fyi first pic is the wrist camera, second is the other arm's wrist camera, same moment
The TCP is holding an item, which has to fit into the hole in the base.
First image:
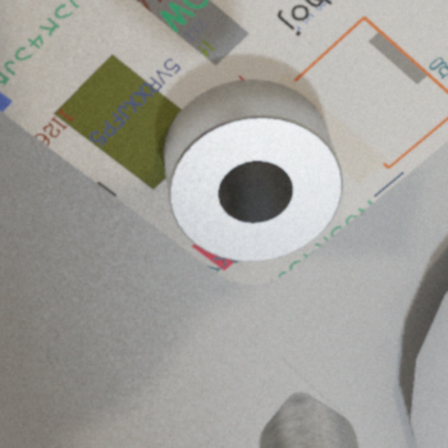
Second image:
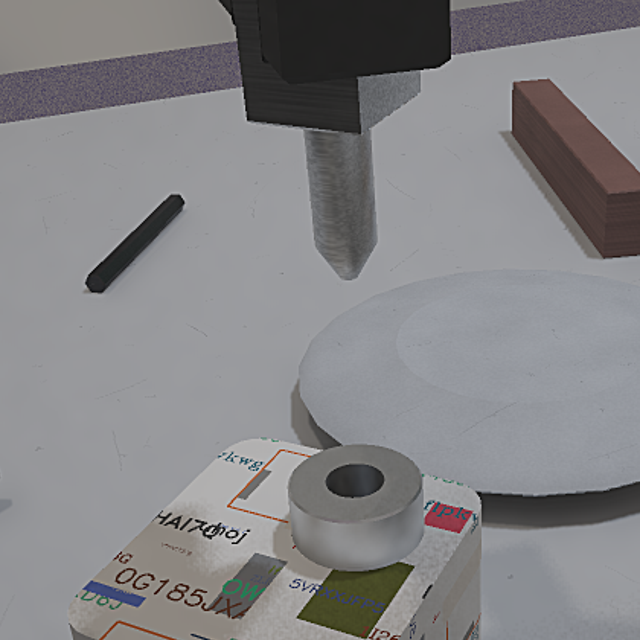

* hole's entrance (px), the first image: [255, 192]
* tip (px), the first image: [300, 402]
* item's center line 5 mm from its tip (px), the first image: [306, 436]
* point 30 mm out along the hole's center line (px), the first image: [288, 339]
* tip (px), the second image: [348, 276]
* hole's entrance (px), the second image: [354, 480]
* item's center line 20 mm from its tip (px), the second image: [339, 153]
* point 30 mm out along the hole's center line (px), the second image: [344, 326]
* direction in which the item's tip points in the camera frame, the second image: [0.08, 0.84, 0.54]
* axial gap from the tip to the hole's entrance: 38.6 mm
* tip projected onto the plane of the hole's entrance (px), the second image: [361, 479]
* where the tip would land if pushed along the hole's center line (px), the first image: [255, 199]
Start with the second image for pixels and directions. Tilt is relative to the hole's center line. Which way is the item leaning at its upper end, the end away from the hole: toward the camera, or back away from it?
Toward the camera
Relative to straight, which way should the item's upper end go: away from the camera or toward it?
Its upper end should go away from the camera.
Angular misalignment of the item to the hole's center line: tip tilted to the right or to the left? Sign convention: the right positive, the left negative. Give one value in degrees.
1
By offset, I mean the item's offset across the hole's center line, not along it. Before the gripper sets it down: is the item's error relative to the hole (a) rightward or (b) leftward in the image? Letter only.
a
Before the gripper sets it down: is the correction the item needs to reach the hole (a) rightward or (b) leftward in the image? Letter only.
b
